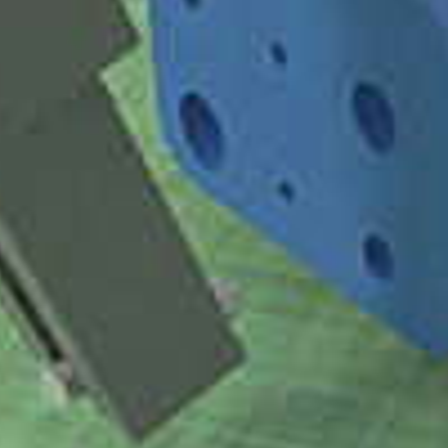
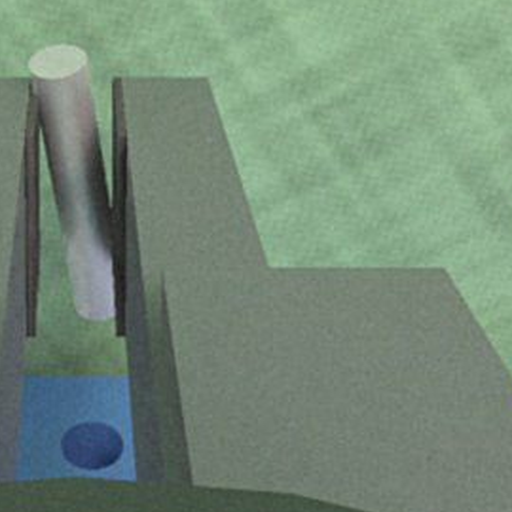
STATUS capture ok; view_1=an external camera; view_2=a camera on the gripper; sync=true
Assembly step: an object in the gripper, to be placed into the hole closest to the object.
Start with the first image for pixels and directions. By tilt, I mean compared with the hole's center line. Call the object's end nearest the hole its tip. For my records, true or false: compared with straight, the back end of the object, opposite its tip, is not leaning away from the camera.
True
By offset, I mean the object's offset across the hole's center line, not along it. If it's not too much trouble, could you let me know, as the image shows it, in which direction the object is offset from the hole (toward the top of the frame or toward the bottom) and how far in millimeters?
Toward the top of the frame, 3 mm
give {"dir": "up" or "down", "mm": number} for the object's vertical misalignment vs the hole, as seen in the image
{"dir": "up", "mm": 3}
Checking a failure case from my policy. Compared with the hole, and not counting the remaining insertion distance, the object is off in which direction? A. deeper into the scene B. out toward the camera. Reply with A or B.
B
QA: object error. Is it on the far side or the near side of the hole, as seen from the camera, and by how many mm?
Near side, 1 mm
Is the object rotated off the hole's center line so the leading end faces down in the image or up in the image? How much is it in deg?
5.1° up
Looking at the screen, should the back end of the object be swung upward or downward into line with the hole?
upward
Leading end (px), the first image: (230, 298)
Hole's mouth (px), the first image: (378, 258)
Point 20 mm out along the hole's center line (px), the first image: (277, 298)
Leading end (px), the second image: (100, 301)
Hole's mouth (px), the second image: (92, 445)
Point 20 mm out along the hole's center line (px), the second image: (93, 335)
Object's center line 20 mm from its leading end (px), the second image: (77, 170)
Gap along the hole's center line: 28 mm
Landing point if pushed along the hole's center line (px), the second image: (98, 461)
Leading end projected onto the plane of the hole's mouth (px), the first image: (374, 242)
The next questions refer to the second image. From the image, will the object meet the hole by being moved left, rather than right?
Yes
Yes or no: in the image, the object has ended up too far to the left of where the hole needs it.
No
